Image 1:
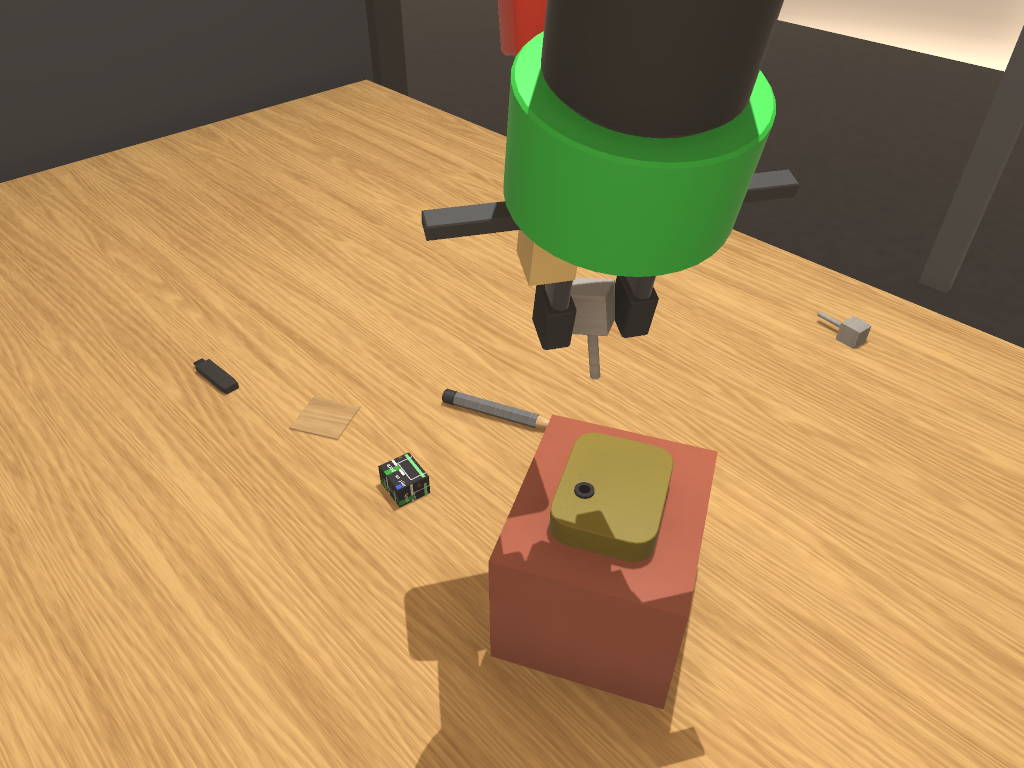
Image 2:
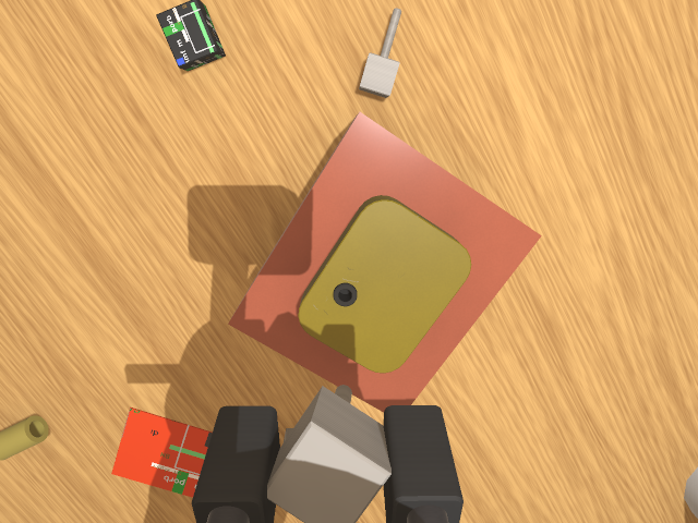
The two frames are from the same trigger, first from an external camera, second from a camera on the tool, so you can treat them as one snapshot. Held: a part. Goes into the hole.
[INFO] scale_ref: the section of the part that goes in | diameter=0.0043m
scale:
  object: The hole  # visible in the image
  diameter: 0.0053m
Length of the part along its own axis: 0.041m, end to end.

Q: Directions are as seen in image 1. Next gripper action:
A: Tilt the part's rear end 7.7 deg to the right and 6.6 deg toward the viewer, pivoting on its tip. Shift the part 1.7 mm away from the viewer. Then push it straight in.
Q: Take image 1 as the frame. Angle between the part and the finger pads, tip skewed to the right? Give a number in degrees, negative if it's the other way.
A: 4.6
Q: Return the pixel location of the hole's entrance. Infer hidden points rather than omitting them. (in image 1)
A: [584, 488]
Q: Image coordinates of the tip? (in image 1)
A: [595, 377]
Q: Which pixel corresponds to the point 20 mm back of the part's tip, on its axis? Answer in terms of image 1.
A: [592, 334]
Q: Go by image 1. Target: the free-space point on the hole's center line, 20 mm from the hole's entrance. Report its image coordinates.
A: [587, 458]
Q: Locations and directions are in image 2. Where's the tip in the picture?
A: [343, 392]
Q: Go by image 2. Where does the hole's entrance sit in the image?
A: [345, 295]
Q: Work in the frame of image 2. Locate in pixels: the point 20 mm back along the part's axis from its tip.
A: [336, 428]
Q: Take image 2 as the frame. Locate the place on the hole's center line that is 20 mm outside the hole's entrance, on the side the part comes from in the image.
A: [345, 314]
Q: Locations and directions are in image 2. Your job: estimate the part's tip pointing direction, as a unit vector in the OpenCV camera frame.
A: [0.07, -0.12, 0.99]
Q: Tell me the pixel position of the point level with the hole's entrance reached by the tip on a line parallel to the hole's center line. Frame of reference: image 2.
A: [343, 299]
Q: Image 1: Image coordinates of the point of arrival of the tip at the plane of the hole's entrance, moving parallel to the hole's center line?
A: [584, 491]
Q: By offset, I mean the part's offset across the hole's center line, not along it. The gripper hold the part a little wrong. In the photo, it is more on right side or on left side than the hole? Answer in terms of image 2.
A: Left side
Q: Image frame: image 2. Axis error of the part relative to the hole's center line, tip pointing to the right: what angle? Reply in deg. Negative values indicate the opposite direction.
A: 4.5
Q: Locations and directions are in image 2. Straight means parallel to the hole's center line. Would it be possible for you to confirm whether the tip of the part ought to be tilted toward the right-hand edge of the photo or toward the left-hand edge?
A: It ought to be tilted toward the left-hand edge.
